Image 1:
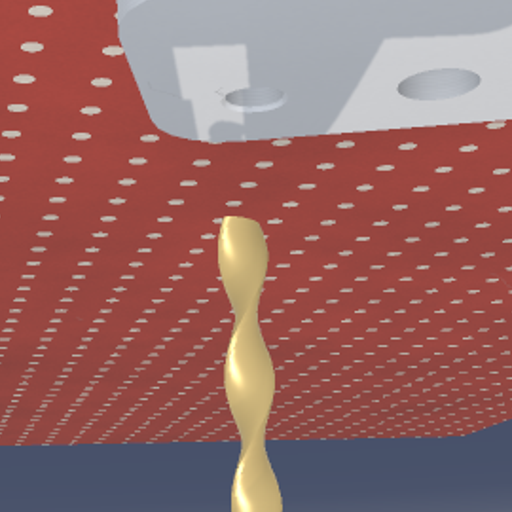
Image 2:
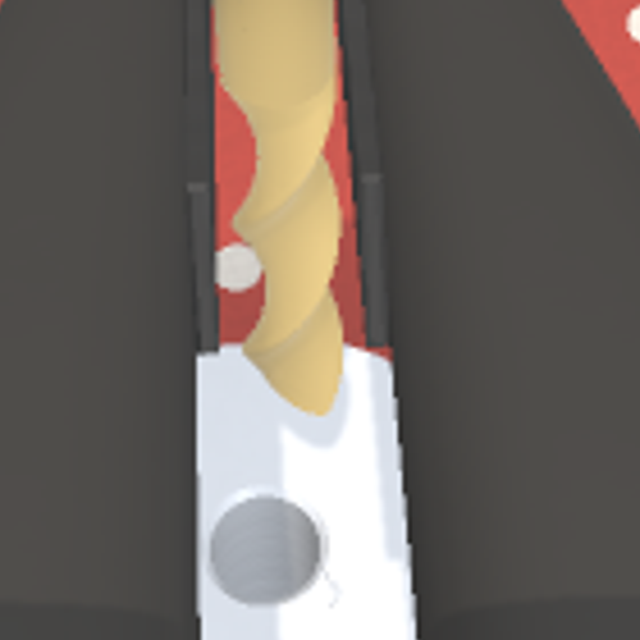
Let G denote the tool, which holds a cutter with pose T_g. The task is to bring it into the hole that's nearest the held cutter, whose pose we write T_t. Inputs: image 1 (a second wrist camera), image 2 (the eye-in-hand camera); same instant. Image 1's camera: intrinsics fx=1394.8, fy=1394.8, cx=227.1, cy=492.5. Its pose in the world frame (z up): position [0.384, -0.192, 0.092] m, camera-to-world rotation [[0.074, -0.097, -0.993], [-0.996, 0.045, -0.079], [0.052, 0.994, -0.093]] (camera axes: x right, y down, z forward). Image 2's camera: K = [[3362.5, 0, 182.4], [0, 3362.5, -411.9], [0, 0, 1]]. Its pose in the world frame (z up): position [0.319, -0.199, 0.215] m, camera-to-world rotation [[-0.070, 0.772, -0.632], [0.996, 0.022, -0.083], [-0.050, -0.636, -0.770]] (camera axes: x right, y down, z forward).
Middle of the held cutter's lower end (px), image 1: [241, 221]
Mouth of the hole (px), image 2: [265, 545]
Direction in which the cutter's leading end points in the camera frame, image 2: [0.05, 0.64, 0.77]
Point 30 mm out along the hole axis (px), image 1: [270, 379]
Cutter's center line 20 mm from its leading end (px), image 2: [284, 193]

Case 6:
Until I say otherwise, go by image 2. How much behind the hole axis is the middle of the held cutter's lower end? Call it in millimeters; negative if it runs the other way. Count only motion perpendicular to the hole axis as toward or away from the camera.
4.0

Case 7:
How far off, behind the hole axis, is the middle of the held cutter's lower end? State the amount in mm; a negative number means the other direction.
4.0
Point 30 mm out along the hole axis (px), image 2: [245, 288]
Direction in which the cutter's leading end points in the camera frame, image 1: [-0.05, -0.99, 0.09]
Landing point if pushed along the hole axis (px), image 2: [299, 474]
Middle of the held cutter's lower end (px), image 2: [294, 379]
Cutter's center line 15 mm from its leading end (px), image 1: [248, 358]
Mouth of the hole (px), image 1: [254, 100]
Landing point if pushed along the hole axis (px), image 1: [235, 115]

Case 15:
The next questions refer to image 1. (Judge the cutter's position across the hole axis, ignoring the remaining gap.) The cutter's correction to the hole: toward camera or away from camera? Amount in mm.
Toward camera, 4.1 mm.

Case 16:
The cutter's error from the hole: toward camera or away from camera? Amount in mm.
Away from camera, 4.1 mm.
